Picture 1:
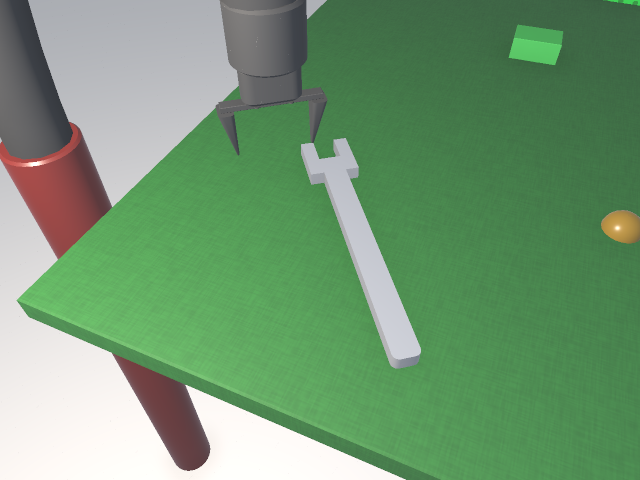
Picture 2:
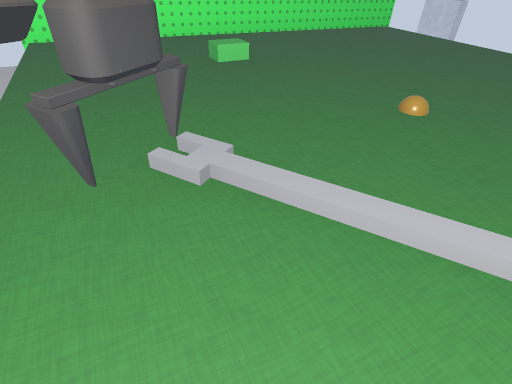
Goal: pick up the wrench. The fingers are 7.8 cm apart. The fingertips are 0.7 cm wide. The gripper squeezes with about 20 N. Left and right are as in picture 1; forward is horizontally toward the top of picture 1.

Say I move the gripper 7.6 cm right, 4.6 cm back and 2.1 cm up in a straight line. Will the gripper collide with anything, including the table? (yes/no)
no
